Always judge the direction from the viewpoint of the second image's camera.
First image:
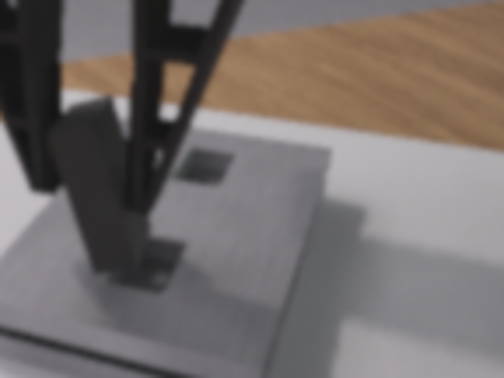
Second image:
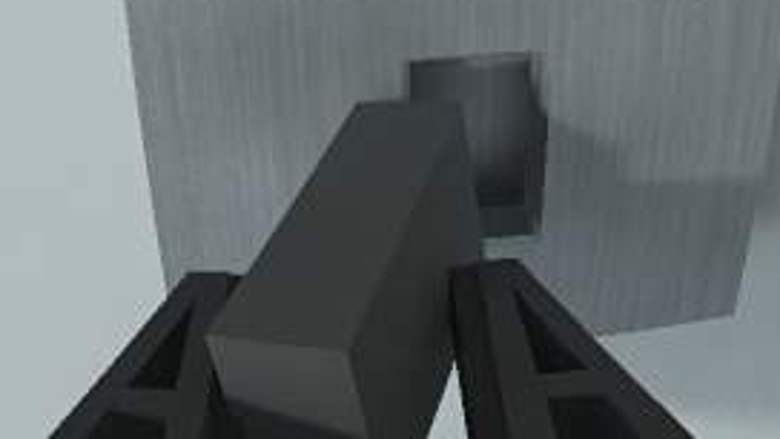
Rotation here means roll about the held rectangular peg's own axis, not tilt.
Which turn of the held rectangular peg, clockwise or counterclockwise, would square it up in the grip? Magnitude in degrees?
Clockwise, 9°

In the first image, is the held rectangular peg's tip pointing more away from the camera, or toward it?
Away

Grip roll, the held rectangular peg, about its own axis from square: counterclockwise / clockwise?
Counterclockwise
